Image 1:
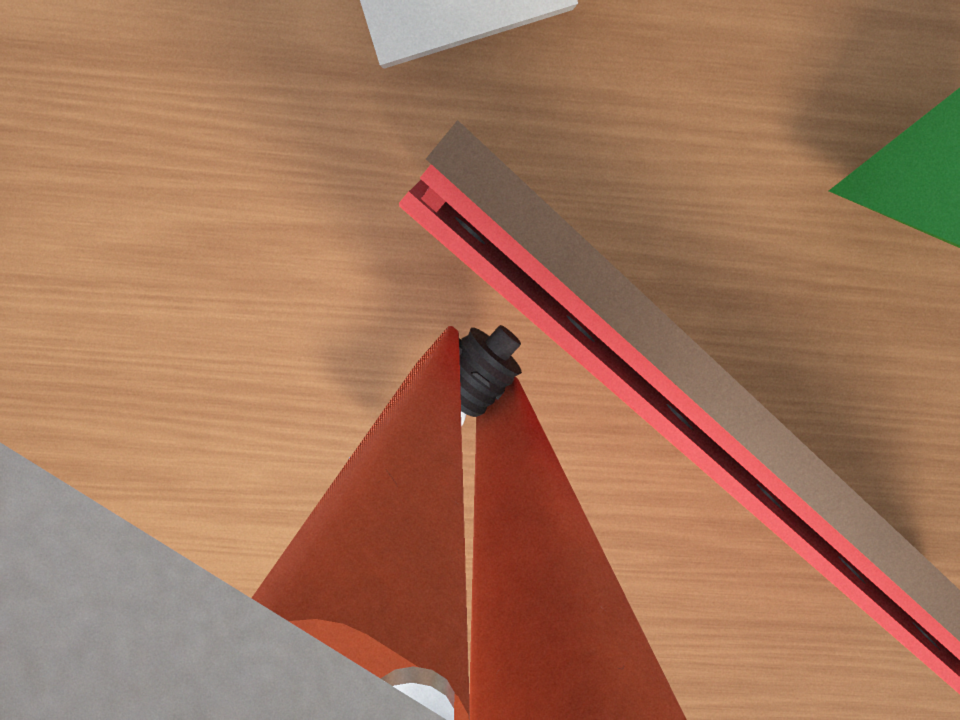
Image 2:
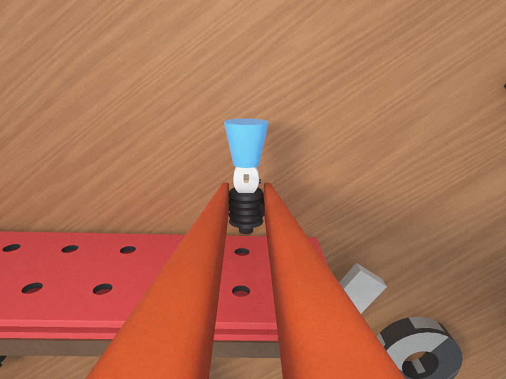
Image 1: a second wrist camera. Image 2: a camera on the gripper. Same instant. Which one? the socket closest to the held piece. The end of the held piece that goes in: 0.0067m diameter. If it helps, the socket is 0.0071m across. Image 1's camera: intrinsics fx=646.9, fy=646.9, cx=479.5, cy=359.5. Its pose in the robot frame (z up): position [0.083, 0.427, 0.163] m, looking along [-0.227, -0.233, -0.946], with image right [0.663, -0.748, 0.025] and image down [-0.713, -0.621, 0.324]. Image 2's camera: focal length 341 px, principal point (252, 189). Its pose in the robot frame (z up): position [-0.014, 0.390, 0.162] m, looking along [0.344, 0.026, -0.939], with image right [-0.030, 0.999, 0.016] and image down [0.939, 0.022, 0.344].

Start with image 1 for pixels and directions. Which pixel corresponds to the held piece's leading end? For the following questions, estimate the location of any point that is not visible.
(510, 334)

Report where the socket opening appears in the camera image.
(550, 300)

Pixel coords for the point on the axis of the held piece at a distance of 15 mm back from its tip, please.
(468, 381)

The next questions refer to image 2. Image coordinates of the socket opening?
(242, 251)

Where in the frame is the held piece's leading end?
(246, 231)

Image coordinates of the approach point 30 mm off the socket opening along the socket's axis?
(243, 192)

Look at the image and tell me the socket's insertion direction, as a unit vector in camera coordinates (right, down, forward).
[-0.03, 0.94, 0.34]

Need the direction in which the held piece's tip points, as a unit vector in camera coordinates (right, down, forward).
[-0.01, 0.94, 0.33]

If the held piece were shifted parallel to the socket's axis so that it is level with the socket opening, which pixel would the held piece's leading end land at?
(245, 253)

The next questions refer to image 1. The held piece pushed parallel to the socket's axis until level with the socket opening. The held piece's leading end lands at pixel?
(545, 296)

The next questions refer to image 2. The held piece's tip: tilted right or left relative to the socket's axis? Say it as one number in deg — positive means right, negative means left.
1

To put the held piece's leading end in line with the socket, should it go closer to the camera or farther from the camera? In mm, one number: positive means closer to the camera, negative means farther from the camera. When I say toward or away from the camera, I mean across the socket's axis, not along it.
-1.3

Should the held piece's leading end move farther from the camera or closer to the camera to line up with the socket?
Farther

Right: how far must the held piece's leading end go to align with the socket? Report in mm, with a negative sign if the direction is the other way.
-1.6
